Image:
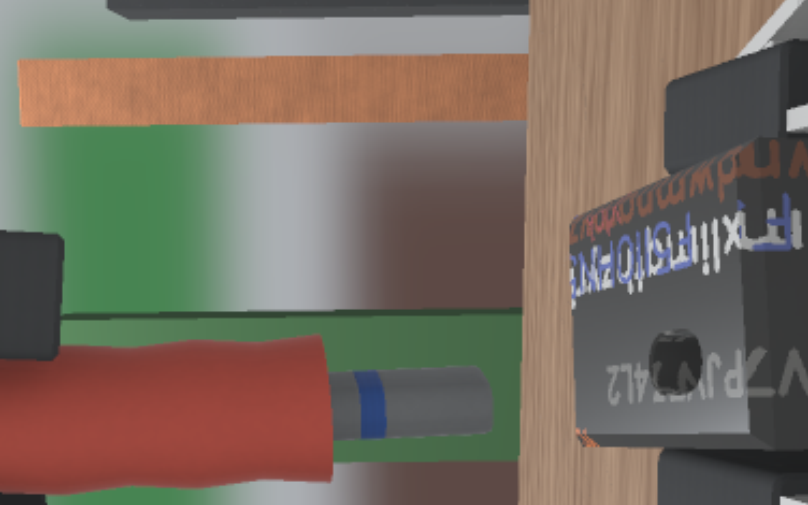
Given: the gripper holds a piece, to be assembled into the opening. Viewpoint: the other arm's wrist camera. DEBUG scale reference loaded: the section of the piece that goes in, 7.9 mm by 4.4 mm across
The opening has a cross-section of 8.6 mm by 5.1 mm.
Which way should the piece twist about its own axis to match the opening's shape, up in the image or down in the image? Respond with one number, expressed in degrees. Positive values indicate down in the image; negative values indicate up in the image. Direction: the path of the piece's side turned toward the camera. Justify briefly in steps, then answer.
Across its tip, its midline runs from [483, 424] to [483, 373]
Matched to the opening, that would run from [485, 426] to [481, 372]
So it's rolled about 21° down in the image
Answer: -21
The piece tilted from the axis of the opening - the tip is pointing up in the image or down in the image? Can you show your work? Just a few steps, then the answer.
Tip at [483, 398]
30 mm back along its center line: [118, 415]
If it were straight, that would be at [116, 398]
The difference has a component of 18.4 px down in the image
At about 12.61 px/mm, that's 18.4 / 12.61 = 1.5 mm
Its rear end leans asin(1.5 / 30) = 3° that way, so its tip points up in the image
Answer: up
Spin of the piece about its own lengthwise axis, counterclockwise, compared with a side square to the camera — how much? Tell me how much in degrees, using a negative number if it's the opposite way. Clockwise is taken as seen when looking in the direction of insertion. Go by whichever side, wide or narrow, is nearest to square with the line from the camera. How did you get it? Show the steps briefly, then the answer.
Across its tip, its midline runs from [483, 424] to [483, 373]
Square to the camera, that would run from [485, 426] to [481, 372]
So it's rolled about 20° clockwise
Answer: -20
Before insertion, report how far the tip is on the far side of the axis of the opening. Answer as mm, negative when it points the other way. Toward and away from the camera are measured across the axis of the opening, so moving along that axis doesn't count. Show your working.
Tip at [483, 398], opening at [674, 362]
Gap along the axis ≈ 17.8 mm
Pushed straight in, it lands at [682, 399]
Its miss has a component of 7.3 px towards the camera
Scale that way ≈ 5.96 px/mm
Offset = 7.3 / 5.96 = 1.2 mm
Answer: -1.2
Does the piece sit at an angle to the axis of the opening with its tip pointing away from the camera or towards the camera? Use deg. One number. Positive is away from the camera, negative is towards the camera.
-8
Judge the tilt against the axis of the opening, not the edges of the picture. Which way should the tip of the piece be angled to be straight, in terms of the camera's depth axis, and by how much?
Away from the camera, 8°
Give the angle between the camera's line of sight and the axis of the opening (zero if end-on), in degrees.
61°
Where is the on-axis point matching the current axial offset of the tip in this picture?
[478, 361]
